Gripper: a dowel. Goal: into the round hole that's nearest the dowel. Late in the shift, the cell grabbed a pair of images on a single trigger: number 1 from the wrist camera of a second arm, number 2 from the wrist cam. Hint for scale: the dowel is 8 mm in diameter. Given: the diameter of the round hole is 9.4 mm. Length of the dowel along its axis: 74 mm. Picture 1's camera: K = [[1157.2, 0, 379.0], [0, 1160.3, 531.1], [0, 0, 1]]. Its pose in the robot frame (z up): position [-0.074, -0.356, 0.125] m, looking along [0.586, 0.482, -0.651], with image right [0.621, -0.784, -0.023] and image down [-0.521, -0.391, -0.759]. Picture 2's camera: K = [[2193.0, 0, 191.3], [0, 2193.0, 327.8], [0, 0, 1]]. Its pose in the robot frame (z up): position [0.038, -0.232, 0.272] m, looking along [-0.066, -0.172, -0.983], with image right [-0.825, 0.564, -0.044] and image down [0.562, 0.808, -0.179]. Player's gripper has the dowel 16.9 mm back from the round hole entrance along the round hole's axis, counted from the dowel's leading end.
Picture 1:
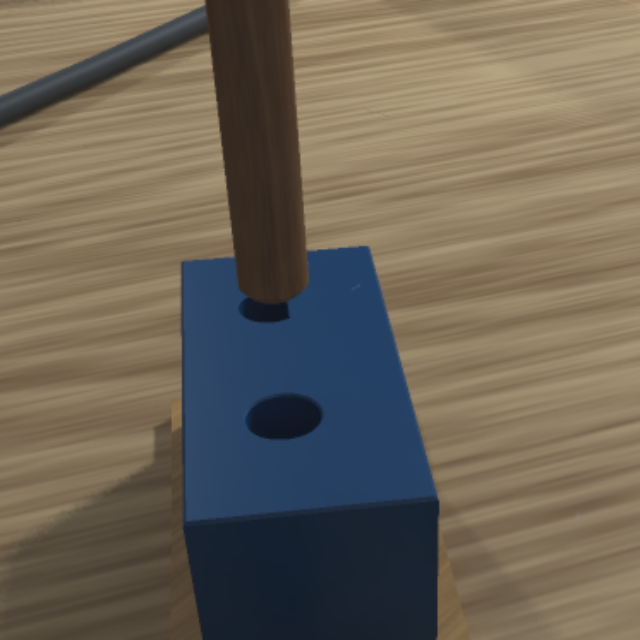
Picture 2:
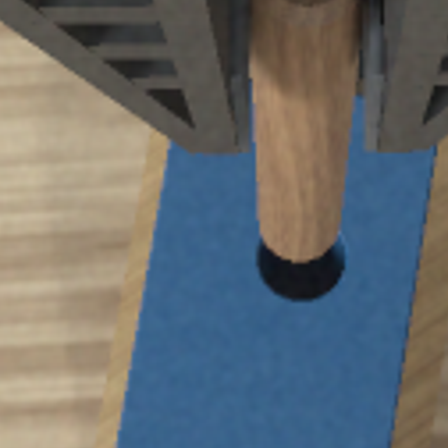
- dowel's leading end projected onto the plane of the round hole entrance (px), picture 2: (298, 259)
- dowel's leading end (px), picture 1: (274, 290)
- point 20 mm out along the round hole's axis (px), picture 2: (303, 213)

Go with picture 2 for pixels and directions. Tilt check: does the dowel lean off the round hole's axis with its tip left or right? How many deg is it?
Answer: 0°
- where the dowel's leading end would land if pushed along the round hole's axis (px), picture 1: (285, 414)
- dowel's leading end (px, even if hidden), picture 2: (299, 223)
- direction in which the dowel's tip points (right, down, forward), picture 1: [0.02, 0.75, 0.66]
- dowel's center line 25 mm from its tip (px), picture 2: (301, 157)
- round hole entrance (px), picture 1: (283, 415)
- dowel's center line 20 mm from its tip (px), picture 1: (257, 115)
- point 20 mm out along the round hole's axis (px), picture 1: (269, 267)
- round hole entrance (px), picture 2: (301, 257)
